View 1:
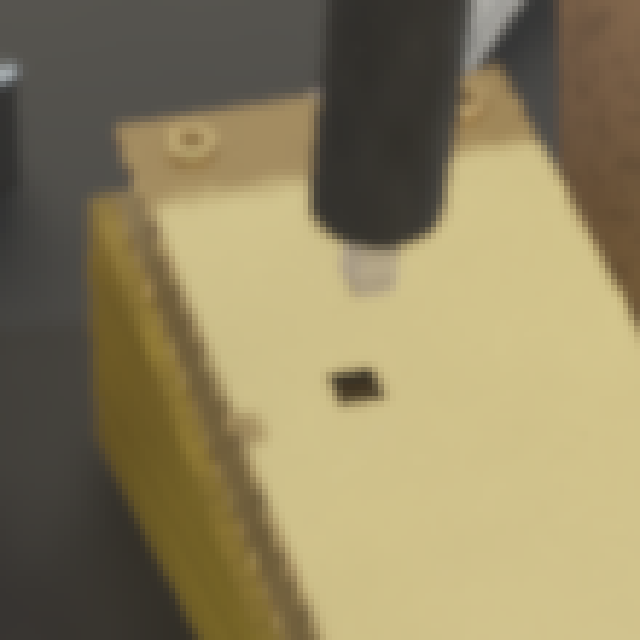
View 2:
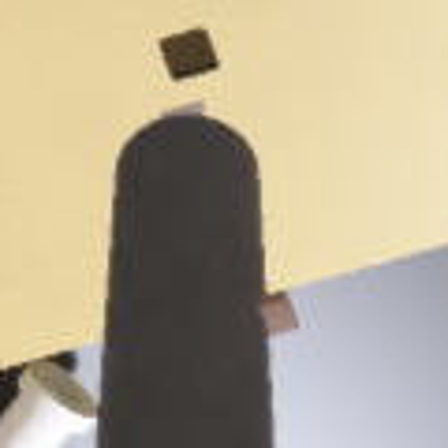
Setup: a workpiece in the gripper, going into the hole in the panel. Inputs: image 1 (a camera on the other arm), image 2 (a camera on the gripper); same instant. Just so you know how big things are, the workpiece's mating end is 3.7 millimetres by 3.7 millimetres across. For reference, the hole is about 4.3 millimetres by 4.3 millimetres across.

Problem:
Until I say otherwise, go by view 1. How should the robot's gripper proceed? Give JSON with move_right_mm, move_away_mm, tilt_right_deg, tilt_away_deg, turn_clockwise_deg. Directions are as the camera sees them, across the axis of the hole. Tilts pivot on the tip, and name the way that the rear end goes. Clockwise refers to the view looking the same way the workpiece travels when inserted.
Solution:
{"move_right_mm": 0.0, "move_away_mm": 0.0, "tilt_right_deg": 0, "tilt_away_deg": 0, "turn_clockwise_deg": 0}
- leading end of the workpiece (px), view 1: (367, 283)
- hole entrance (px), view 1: (356, 386)
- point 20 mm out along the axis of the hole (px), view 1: (378, 190)
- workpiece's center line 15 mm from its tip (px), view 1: (385, 127)
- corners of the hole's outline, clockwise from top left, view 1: (324, 373), (373, 365), (388, 399), (338, 407)
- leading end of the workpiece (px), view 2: (187, 122)
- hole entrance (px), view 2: (189, 54)
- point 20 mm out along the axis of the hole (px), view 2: (186, 188)
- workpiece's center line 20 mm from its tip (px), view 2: (186, 278)
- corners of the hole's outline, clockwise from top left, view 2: (155, 39), (205, 25), (221, 68), (172, 83)
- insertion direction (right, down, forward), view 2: [-0.03, -0.42, 0.91]
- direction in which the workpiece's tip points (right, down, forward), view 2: [-0.03, -0.43, 0.90]
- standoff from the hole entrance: 10.8 mm
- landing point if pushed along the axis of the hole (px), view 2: (189, 54)
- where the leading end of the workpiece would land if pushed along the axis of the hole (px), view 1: (356, 386)
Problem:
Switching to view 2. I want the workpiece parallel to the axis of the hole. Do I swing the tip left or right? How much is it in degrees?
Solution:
0 deg
